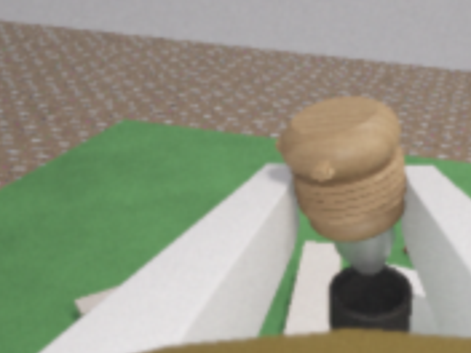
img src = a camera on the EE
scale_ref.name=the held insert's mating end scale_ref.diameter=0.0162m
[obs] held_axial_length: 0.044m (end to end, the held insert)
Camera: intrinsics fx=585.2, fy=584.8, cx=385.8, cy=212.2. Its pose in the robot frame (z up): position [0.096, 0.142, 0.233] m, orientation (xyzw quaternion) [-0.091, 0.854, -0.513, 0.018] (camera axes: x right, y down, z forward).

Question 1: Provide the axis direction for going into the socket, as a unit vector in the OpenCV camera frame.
[-0.04, 0.83, 0.56]
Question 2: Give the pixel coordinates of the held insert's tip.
[370, 265]
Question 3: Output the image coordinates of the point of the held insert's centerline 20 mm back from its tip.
[355, 203]
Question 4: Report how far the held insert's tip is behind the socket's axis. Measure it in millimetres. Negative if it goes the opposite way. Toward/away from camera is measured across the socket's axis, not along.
5
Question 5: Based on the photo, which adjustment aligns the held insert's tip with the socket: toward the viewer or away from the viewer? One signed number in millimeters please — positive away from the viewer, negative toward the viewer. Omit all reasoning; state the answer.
-5
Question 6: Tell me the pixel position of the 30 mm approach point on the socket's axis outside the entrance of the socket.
[373, 191]
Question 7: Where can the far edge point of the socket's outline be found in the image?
[371, 265]
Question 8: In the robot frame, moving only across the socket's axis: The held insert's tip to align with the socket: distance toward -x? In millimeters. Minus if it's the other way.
1
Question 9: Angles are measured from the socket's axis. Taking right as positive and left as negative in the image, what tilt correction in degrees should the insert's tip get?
-12.0°
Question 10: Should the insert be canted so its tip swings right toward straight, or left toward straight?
Left
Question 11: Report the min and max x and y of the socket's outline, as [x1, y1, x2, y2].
[335, 266, 405, 313]
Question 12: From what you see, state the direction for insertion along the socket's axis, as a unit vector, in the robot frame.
[-0.01, -0.11, -0.99]
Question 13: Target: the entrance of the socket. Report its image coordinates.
[370, 288]
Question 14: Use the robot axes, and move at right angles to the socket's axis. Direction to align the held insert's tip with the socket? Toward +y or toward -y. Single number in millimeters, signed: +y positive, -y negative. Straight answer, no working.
5
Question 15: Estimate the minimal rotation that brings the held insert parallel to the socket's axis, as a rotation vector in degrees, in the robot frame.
[1, -12, 1]
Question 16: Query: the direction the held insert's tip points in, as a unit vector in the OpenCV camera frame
[0.17, 0.82, 0.54]
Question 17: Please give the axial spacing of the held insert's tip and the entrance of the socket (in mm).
4 mm
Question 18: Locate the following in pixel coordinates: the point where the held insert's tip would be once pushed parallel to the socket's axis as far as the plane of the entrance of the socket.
[370, 275]
